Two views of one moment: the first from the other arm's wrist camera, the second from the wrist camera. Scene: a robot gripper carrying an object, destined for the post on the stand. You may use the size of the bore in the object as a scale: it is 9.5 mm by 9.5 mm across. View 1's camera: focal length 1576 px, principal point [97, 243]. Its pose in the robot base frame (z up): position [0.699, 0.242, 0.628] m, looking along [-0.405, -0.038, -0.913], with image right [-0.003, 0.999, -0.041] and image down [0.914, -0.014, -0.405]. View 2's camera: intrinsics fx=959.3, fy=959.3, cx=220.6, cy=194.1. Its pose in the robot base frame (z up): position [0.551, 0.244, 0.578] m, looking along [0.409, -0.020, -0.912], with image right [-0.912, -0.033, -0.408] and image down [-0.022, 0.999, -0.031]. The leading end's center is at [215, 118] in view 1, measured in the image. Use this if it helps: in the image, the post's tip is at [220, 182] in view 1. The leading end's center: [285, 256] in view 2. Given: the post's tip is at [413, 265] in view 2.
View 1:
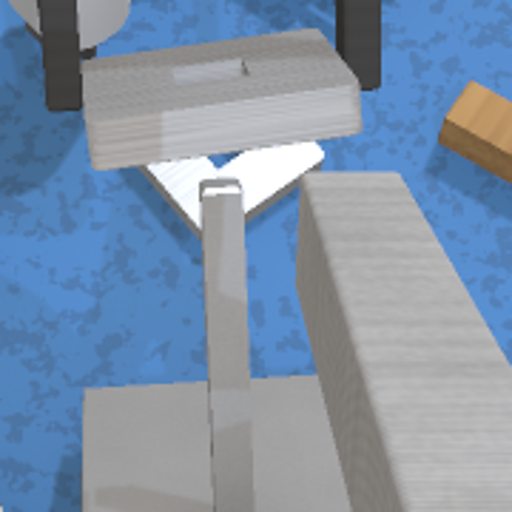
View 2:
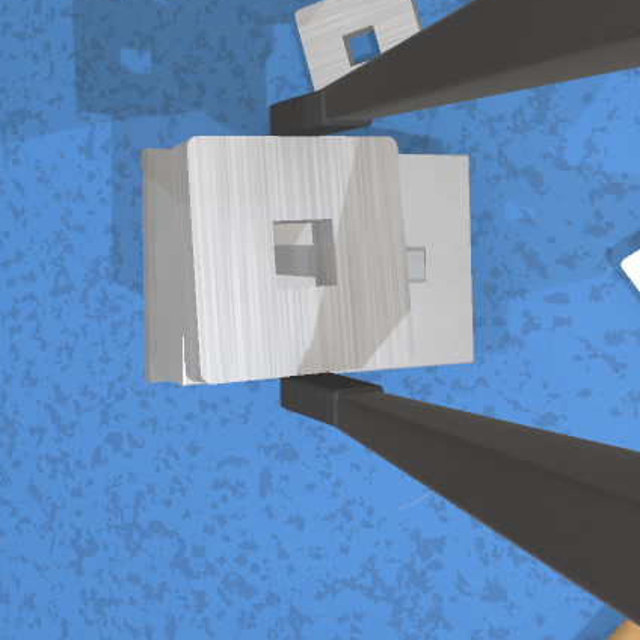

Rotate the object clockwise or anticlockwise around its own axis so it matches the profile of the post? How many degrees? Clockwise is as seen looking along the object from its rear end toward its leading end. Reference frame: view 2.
Clockwise, 1 degree
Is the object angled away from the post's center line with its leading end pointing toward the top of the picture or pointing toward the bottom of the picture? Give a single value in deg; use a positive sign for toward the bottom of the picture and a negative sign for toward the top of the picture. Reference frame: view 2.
4
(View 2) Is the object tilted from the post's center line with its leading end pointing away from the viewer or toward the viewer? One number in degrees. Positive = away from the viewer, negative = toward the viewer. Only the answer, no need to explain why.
1
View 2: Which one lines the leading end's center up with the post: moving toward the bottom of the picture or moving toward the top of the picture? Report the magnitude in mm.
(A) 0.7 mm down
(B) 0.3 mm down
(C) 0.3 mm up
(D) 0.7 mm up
A
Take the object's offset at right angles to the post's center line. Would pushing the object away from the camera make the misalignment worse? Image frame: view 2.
No
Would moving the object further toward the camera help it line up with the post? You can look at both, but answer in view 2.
No
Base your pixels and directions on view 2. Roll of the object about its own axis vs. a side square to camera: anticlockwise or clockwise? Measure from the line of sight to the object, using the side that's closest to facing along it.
Clockwise
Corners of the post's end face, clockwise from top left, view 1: [204, 179], [234, 177], [237, 186], [206, 188]
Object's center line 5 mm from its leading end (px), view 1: [210, 81]
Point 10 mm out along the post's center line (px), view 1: [218, 120]
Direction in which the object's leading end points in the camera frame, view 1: [0.14, 0.93, 0.33]
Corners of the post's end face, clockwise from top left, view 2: [401, 251], [424, 251], [424, 278], [402, 279]
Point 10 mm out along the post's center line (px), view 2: [446, 266]
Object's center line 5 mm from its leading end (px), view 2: [300, 254]
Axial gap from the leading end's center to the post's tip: 19.9 mm
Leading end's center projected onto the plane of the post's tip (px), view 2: [231, 254]
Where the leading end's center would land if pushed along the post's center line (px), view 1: [220, 260]
